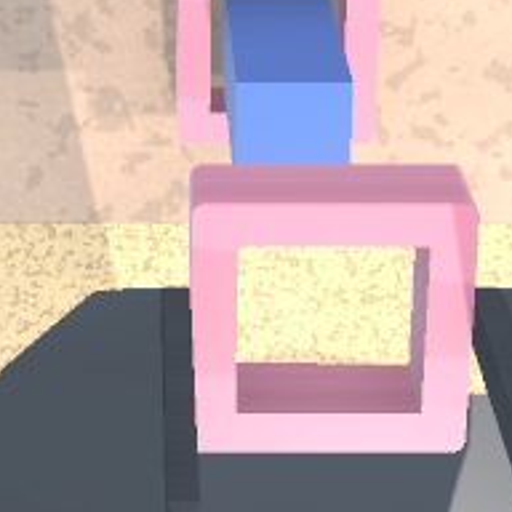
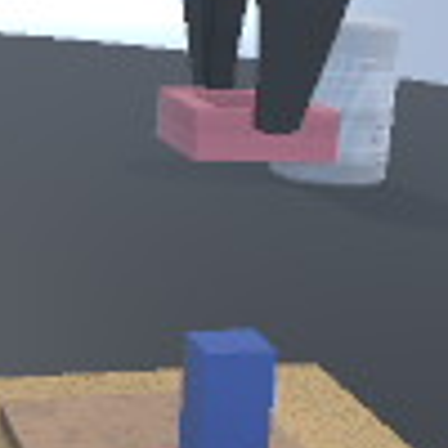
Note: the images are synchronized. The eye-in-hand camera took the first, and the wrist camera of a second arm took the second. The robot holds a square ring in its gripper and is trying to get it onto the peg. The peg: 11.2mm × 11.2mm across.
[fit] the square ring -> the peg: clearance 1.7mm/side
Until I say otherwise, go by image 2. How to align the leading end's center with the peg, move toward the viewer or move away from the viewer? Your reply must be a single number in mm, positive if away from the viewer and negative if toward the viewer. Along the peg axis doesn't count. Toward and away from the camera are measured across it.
+0.1
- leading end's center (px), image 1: [322, 284]
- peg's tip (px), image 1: [293, 135]
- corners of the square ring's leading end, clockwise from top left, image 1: [189, 162], [464, 162], [449, 401], [187, 400]
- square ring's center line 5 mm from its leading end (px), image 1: [328, 315]
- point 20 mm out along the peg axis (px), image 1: [311, 231]
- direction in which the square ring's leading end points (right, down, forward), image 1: [0.00, -0.32, 0.95]
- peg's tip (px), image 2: [230, 341]
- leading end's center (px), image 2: [243, 148]
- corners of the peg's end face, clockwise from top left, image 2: [185, 331], [253, 329], [277, 351], [206, 353]
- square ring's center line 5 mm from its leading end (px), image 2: [246, 115]
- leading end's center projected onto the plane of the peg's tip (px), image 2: [227, 341]
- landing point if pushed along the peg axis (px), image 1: [293, 131]

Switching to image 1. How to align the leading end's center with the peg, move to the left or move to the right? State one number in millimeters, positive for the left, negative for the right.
+0.1
